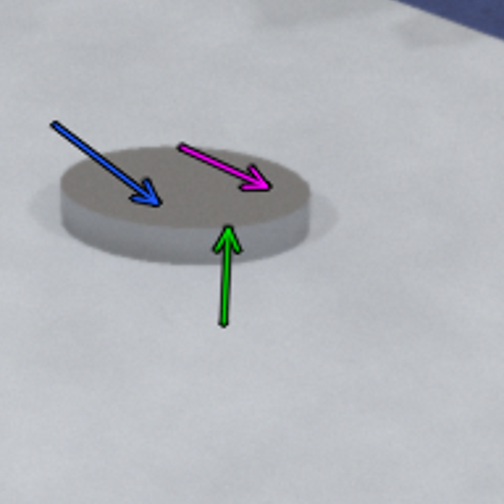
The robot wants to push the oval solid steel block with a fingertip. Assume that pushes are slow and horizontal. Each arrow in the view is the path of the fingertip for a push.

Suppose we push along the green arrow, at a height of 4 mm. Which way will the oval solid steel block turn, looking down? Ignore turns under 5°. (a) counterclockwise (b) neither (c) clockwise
a
